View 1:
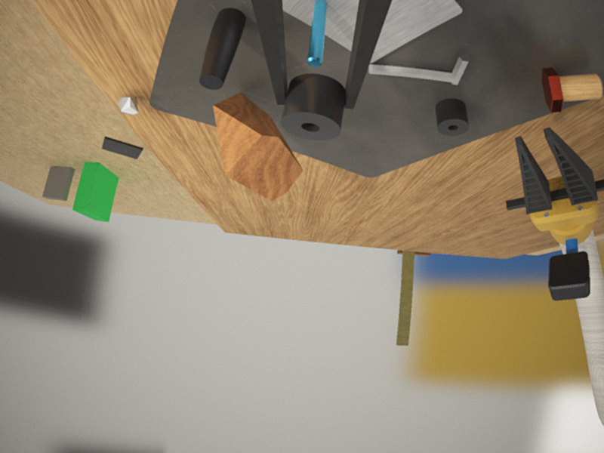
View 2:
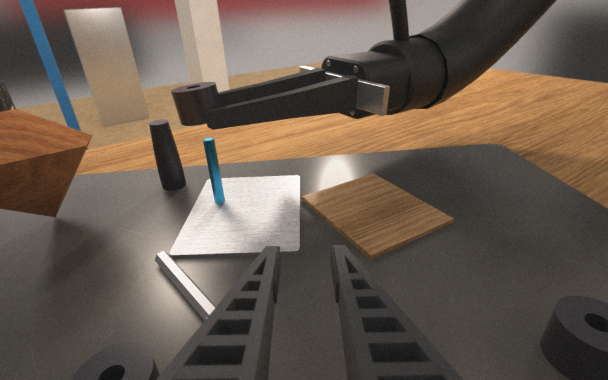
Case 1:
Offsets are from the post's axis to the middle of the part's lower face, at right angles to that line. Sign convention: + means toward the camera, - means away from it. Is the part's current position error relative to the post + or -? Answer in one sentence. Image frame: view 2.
The error is +.
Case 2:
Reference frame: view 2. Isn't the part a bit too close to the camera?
Yes
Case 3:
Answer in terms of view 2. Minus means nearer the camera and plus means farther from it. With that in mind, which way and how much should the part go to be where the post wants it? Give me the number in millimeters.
+3.3 mm
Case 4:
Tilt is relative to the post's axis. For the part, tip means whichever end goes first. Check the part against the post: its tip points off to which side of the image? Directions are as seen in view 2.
Right
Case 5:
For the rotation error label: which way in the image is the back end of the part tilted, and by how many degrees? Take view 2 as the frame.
Left, 5°
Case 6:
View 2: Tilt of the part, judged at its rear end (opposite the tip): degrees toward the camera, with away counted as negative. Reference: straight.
-3°
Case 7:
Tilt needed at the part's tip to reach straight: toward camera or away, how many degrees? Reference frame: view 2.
Away, 3°
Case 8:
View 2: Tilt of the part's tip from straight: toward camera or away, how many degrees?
Toward, 3°
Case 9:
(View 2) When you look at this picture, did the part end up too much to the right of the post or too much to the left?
left
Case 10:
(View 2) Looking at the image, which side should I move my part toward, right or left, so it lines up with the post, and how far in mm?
Right, 1.5 mm
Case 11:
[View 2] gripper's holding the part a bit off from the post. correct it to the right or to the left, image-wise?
to the right
